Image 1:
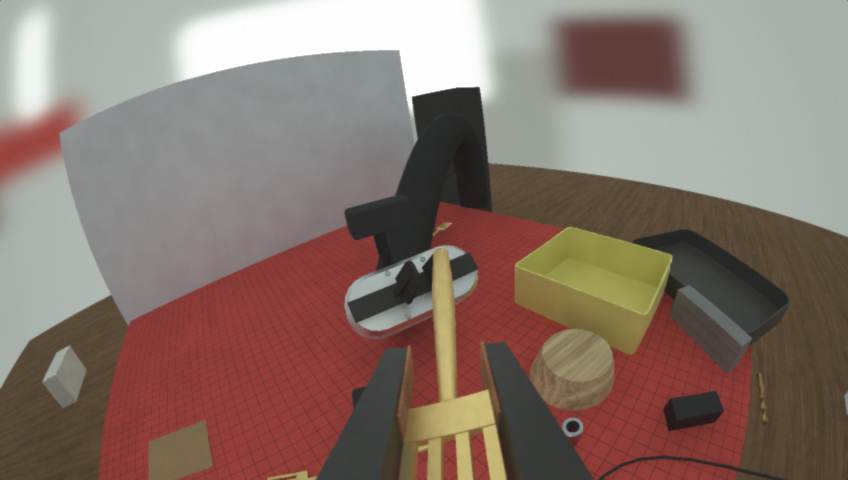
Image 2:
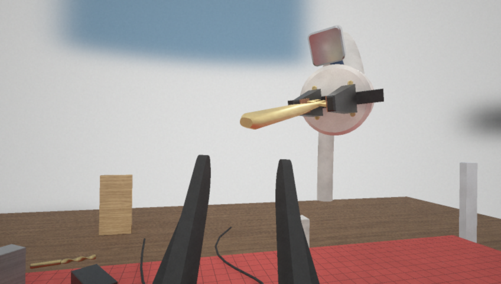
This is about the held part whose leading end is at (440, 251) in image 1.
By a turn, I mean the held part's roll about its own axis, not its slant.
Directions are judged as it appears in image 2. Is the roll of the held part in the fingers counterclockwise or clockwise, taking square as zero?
clockwise

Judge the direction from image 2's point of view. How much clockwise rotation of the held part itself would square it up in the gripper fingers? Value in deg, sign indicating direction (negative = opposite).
-16

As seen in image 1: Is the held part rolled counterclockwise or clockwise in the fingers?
counterclockwise

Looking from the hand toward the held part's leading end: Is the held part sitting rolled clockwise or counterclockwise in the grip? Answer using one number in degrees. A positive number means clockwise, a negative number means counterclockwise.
-16
